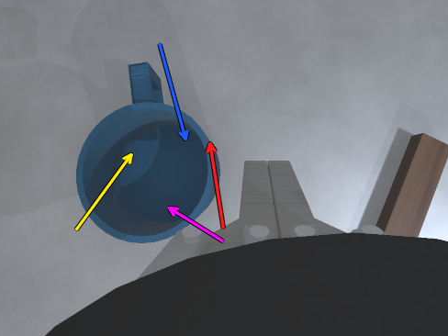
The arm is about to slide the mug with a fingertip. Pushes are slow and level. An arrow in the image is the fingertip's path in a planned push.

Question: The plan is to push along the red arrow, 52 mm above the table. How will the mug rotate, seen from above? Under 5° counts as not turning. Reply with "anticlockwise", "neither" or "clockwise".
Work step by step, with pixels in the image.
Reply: The push goes from [223, 227] to [210, 143].
In the image, it goes mostly up.
The center of mass is at [159, 162]. Projected to the push's height, it's at [153, 160].
The push's line passes right of the center of mass.
Pushing up, right of the center of mass, turns it counterclockwise.
Answer: anticlockwise
